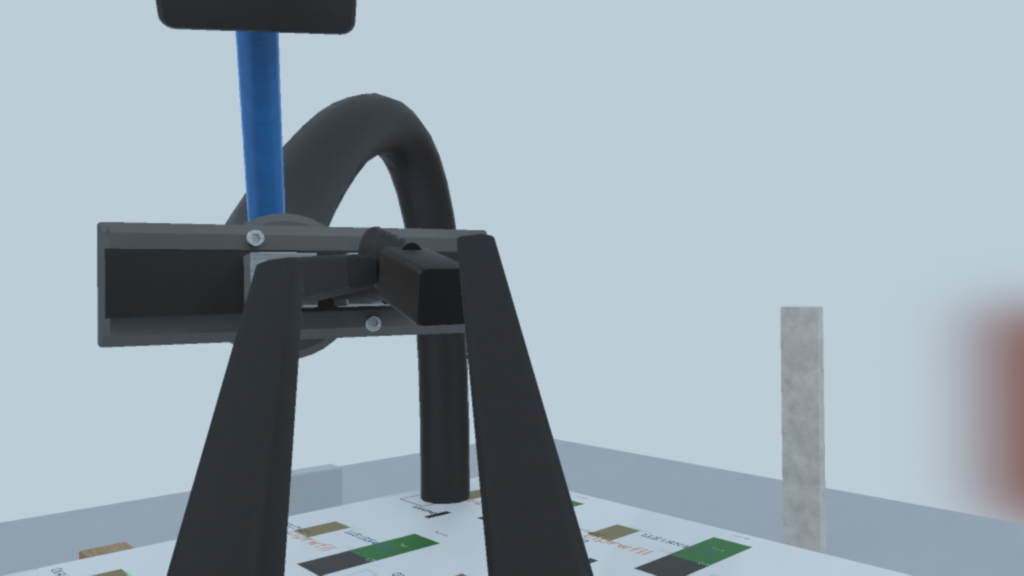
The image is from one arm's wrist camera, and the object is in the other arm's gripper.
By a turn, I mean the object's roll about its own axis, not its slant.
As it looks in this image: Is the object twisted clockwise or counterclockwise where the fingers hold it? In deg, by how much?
0°
